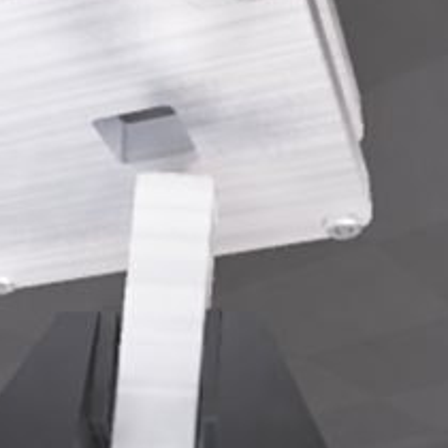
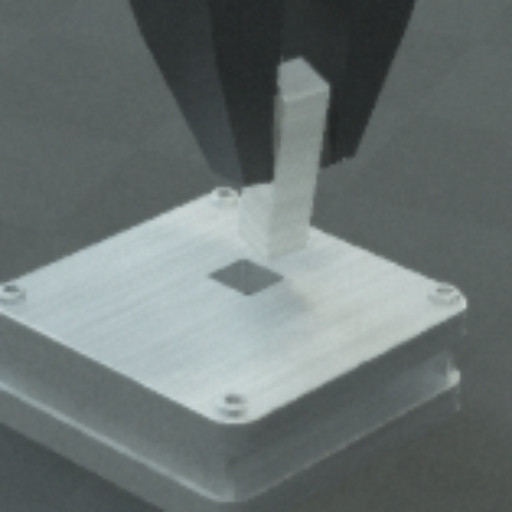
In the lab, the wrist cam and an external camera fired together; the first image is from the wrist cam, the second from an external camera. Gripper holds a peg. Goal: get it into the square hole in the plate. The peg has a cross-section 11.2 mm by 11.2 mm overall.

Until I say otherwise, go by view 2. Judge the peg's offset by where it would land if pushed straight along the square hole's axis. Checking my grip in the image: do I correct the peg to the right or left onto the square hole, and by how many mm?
Left, 4.9 mm
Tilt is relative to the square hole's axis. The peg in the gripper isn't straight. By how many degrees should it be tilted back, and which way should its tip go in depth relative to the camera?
14.6°, tip toward the camera
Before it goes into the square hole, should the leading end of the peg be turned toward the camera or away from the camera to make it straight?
toward
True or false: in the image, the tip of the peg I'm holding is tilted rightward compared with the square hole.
False
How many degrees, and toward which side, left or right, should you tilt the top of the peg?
3.4 degrees, left
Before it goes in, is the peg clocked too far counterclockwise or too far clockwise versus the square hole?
clockwise
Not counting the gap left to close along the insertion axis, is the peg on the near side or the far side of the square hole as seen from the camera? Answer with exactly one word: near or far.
far
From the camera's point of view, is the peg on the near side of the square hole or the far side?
The far side.
